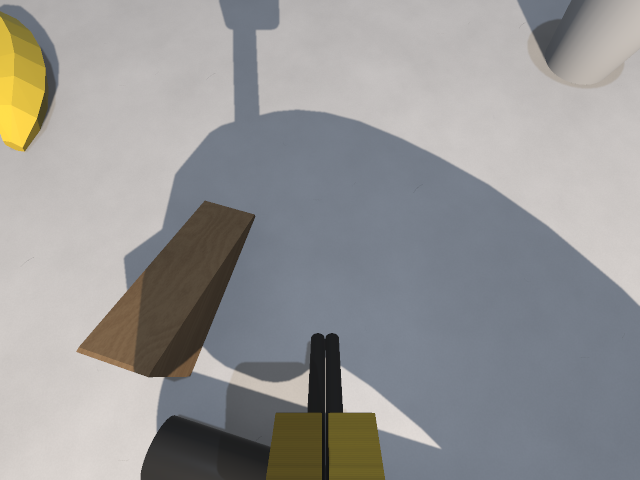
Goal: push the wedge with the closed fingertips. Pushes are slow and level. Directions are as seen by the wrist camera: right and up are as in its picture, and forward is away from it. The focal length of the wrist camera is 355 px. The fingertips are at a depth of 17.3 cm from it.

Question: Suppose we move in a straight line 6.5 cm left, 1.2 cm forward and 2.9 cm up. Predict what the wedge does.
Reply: It slides, and turns counterclockwise by about 15° (seen from above).

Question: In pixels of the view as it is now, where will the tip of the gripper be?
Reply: (199, 278)

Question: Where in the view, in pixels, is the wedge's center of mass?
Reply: (177, 299)

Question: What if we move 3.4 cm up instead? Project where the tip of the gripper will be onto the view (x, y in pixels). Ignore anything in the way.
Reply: (325, 269)

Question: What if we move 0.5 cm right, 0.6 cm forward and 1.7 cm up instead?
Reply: (334, 301)

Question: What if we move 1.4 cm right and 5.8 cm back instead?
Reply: (370, 388)
